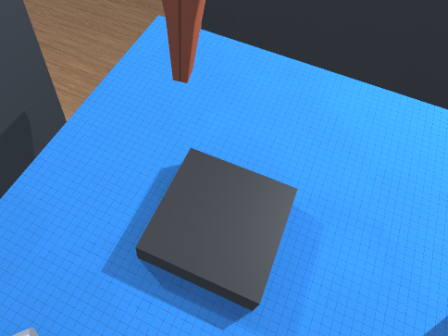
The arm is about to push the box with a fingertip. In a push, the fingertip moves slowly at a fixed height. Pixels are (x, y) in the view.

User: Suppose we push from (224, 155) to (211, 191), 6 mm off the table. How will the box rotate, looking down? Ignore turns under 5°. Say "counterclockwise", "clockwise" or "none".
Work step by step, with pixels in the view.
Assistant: In the view, it goes mostly down.
The center of mass is at (219, 222). Projected to the push's height, it's at (218, 226).
The push's line passes left of the center of mass.
Pushing down, left of the center of mass, turns it counterclockwise.
Answer: counterclockwise
